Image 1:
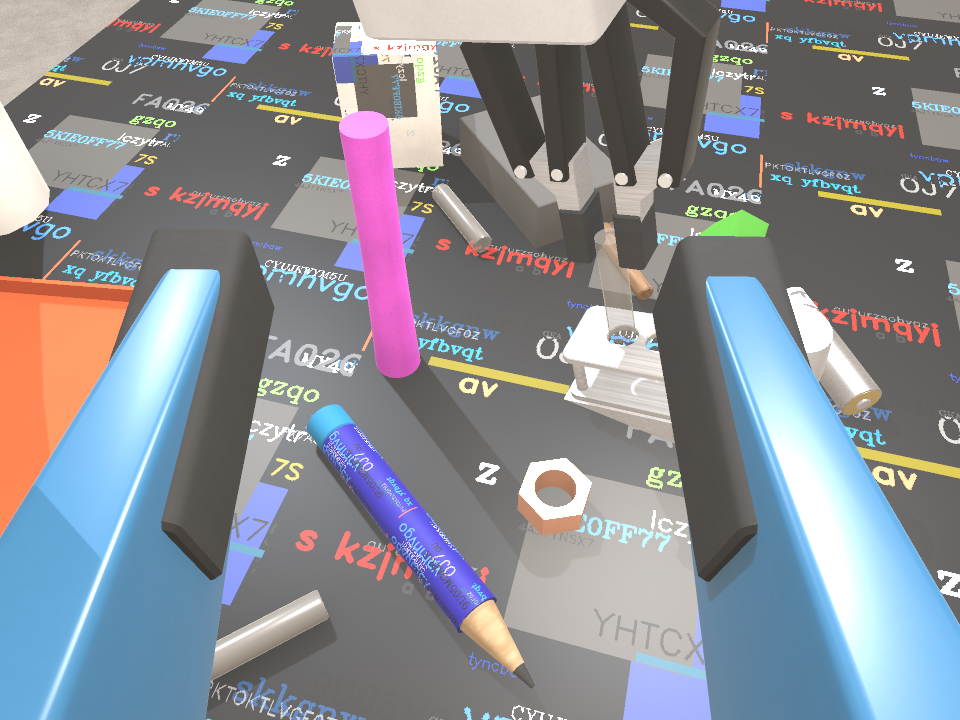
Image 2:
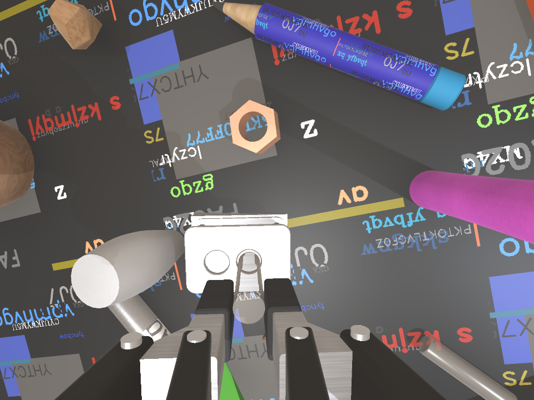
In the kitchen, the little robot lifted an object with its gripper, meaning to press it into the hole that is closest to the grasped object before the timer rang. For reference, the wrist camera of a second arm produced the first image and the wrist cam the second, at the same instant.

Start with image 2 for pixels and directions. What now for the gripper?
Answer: It's lined up and straight, so push it straight in.
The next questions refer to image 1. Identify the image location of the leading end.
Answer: (622, 335)
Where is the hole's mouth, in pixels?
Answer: (622, 335)
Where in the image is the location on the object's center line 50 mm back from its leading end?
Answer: (609, 240)
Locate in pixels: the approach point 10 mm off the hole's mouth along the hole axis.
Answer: (620, 318)
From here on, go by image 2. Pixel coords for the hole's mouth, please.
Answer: (249, 261)
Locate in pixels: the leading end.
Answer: (249, 261)
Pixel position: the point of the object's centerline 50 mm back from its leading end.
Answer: (248, 305)
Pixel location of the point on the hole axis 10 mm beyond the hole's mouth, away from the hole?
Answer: (248, 268)
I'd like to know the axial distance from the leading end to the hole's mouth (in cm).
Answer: 0.02 cm
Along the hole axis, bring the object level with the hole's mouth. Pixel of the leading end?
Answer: (249, 261)
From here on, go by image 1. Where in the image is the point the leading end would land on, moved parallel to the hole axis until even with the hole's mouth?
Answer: (622, 335)
